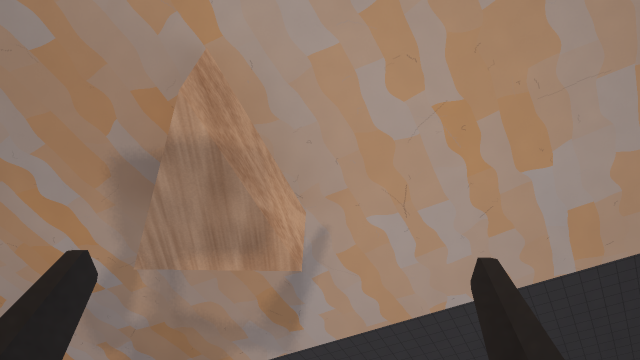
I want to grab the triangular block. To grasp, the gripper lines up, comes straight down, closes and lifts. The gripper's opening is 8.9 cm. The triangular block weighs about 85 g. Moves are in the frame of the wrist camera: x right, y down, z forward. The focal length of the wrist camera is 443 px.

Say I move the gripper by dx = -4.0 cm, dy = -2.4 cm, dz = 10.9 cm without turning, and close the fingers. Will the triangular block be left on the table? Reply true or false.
false

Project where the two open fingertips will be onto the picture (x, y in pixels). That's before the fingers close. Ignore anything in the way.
(126, 170) and (311, 173)

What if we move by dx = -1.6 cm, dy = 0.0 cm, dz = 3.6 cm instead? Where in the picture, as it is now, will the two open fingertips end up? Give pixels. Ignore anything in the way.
(100, 240) and (381, 246)

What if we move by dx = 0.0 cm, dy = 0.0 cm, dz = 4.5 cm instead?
(161, 237) and (427, 242)
